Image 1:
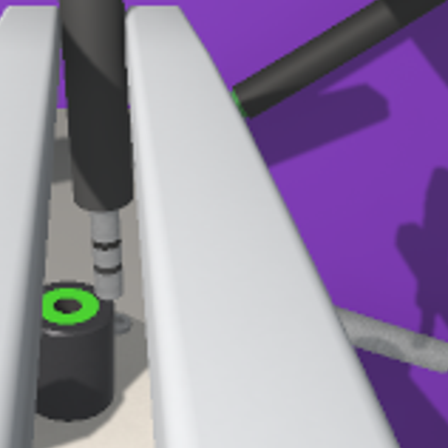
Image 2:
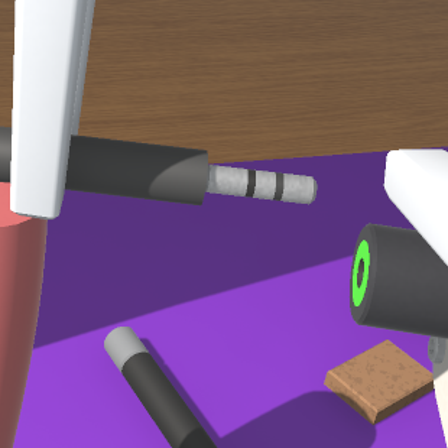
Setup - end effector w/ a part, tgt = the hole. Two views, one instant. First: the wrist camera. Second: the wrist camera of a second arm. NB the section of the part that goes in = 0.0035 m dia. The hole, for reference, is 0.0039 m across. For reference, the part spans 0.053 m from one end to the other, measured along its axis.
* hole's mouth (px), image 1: (67, 305)
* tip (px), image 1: (109, 295)
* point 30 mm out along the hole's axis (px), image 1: (64, 99)
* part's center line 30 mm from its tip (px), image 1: (95, 70)
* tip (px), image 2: (314, 190)
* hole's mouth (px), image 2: (360, 273)
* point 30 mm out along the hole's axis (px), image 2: (121, 236)
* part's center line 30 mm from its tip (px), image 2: (78, 163)
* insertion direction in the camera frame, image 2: [0.98, 0.14, -0.10]
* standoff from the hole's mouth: 7 mm
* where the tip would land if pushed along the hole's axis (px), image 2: (369, 199)
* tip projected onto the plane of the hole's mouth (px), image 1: (109, 339)
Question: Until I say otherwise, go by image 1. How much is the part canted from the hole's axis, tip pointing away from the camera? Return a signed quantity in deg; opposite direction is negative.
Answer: 0
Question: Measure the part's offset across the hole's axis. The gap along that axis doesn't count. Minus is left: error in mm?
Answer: 5 mm
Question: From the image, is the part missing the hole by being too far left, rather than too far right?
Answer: No
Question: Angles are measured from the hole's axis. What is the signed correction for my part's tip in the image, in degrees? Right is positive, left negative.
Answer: -3°
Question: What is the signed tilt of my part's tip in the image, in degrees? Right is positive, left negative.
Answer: 3°
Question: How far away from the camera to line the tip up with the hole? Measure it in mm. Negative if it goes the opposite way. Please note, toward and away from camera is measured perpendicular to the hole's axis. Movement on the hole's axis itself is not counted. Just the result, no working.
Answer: 8
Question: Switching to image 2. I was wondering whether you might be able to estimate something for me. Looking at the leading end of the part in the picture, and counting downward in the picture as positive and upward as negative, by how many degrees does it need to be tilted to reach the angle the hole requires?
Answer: +2°
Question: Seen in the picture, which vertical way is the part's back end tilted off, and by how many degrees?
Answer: Down, 2°
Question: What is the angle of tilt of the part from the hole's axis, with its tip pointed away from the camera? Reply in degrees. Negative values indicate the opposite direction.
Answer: 3
